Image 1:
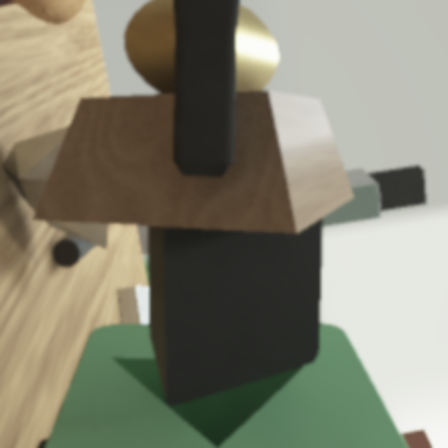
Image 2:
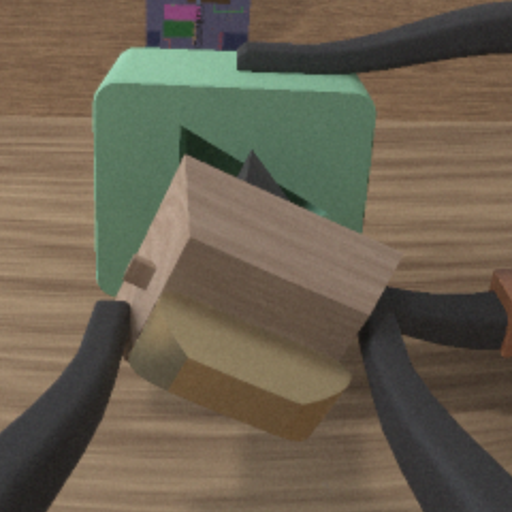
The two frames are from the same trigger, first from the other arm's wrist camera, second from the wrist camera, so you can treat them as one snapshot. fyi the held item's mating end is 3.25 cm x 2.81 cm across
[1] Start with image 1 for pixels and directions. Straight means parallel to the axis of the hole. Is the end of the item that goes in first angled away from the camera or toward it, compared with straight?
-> toward
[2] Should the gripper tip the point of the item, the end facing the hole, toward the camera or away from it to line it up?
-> Away from it
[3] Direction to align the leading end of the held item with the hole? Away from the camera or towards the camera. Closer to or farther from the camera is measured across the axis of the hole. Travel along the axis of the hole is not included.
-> Away
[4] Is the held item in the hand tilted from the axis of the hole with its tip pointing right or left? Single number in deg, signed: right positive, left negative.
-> 0
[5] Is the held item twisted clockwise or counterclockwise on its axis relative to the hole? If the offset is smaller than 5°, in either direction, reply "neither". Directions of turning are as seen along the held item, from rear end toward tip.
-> Clockwise
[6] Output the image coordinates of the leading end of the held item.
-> (212, 369)
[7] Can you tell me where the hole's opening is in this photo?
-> (214, 383)
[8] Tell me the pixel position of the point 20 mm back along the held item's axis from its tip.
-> (212, 252)
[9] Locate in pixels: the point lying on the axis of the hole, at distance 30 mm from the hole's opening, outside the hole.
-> (215, 220)
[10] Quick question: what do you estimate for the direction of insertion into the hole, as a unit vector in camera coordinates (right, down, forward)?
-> [0.02, 0.98, 0.21]
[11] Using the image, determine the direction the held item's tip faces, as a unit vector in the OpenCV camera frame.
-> [0.02, 0.99, 0.13]
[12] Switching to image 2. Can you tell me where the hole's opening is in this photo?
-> (228, 209)
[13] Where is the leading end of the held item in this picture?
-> (258, 224)
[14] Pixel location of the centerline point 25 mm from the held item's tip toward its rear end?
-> (251, 281)
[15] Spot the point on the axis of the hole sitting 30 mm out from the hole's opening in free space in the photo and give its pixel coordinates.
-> (225, 275)
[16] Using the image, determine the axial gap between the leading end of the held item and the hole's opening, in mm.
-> 6.0
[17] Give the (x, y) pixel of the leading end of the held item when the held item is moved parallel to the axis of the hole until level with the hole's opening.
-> (258, 213)
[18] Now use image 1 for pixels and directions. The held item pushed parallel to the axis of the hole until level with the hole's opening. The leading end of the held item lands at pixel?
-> (211, 400)
